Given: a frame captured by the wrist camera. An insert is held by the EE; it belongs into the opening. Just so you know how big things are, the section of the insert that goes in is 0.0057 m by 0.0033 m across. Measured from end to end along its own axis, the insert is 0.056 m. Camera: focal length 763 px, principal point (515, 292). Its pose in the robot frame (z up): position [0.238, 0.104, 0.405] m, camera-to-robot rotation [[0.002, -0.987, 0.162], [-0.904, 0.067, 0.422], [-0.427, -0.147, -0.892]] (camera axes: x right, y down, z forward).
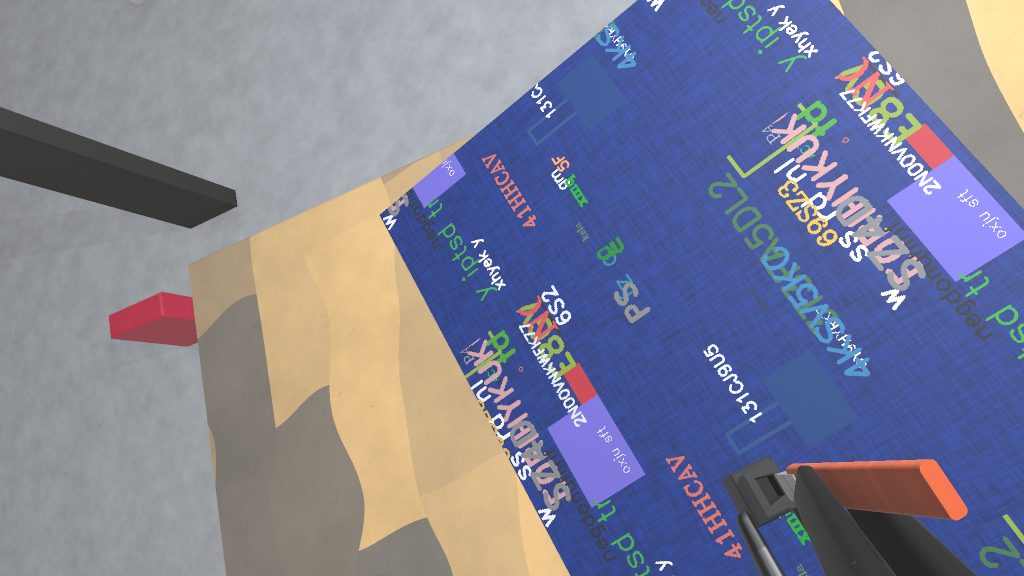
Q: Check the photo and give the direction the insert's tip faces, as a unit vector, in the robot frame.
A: [-0.07, 0.43, -0.90]
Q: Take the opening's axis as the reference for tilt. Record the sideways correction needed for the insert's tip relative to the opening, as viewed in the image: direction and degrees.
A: Right, 7°
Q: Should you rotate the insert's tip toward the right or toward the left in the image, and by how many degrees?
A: Toward the right, 7°
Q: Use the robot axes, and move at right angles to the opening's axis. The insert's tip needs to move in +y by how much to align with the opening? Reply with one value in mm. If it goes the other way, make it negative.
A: +0.1
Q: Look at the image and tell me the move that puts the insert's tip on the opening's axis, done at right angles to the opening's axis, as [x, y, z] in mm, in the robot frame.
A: [0.1, 0.1, 0.0]
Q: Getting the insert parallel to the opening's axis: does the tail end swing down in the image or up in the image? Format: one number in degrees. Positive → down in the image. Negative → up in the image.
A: -5
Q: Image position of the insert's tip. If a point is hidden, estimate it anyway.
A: (788, 483)
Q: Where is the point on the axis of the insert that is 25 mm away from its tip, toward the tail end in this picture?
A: (840, 485)
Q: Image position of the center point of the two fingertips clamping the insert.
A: (823, 479)
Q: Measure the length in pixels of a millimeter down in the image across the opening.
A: 4.7
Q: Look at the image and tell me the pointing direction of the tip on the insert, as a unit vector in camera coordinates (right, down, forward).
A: [0.00, 0.23, 0.97]
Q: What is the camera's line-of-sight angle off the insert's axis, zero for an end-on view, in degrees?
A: 19
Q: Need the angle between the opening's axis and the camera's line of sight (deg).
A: 12
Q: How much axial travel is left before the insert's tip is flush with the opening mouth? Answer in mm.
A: Hard to tell from nearly end-on: roughly 11 to 31 mm. A side view would help.
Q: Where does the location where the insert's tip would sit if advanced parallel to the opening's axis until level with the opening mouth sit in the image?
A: (771, 489)
